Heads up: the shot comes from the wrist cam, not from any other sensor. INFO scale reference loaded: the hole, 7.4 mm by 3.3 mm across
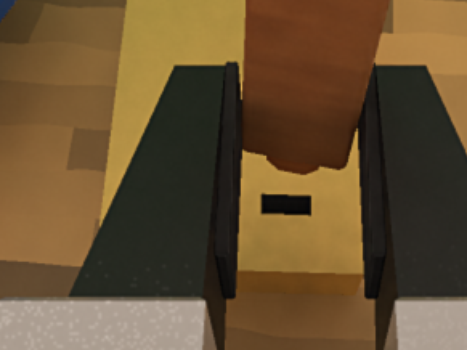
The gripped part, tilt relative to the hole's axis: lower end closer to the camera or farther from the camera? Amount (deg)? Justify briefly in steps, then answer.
Lower end at (292, 168)
30 mm back along its center line: (313, 28)
If it were straight, that would be at (312, 34)
The difference has a component of 6.8 px farther from the camera
At about 8.08 px/mm, that's 6.8 / 8.08 = 0.8 mm
Its back end leans asin(0.8 / 30) = 2° that way, so its lower end points closer to the camera
Answer: 2 degrees closer

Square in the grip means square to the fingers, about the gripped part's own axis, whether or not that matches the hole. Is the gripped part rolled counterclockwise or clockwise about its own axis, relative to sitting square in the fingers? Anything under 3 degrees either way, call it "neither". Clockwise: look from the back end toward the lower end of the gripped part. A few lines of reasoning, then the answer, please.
Across its lower end, its midline runs from (279, 166) to (304, 171)
Square in the fingers, that would run from (279, 168) to (305, 169)
So it's rolled about 10° clockwise
Answer: Clockwise

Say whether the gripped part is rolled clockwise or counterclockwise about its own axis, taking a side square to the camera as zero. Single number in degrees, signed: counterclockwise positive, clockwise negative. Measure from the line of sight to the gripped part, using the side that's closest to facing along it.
-3

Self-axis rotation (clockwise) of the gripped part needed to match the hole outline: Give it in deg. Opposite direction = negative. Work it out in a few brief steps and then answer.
Across its lower end, its midline runs from (279, 166) to (304, 171)
Matched to the hole, that would run from (279, 168) to (305, 169)
So it's rolled about 10° clockwise
Answer: -10

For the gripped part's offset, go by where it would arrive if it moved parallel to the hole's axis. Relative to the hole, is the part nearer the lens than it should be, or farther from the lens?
Nearer

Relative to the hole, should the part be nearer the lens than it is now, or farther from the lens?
Farther
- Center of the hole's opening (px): (286, 204)
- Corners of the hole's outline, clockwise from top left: (261, 193), (311, 195), (311, 215), (260, 213)
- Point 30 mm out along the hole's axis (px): (302, 98)
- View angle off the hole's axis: 25 degrees
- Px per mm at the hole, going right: 6.8
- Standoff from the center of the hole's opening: 15.2 mm
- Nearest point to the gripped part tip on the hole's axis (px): (293, 157)
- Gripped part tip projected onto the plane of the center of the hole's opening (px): (285, 215)
